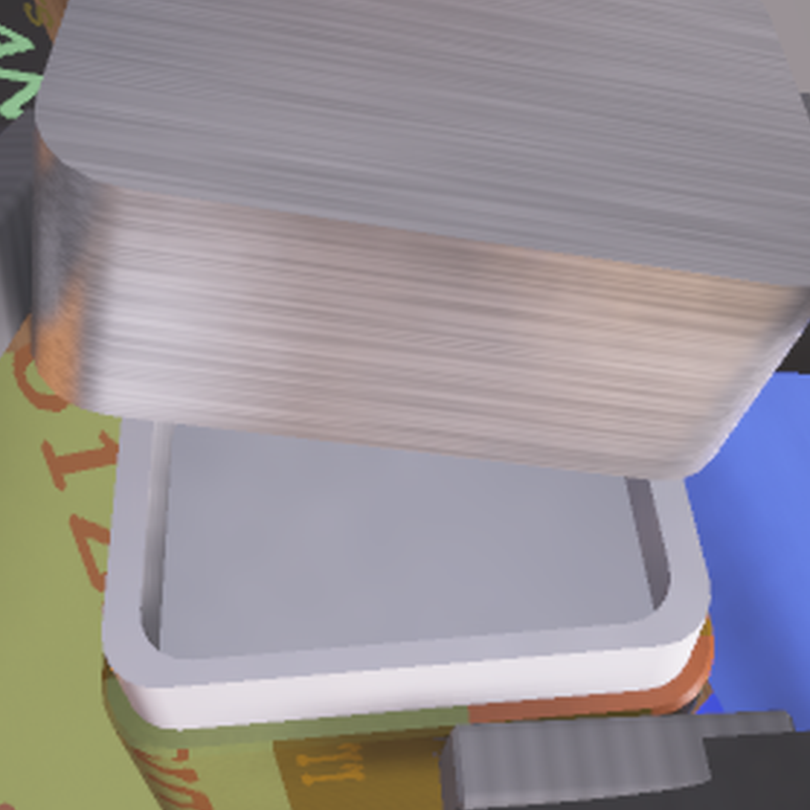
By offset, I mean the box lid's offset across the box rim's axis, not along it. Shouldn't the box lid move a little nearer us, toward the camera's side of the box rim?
Yes
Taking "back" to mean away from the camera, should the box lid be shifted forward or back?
forward
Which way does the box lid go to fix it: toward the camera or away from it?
Toward the camera, 10.3 mm.
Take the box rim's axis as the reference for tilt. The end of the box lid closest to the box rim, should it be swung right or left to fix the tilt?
It should be swung right.
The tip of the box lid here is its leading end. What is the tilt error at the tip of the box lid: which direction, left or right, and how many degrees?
Left, 14°
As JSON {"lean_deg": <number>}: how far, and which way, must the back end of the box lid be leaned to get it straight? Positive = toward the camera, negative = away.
{"lean_deg": 4}
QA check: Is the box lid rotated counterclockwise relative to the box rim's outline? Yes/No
No
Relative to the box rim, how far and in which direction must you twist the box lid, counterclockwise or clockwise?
Twist it 4° counterclockwise.
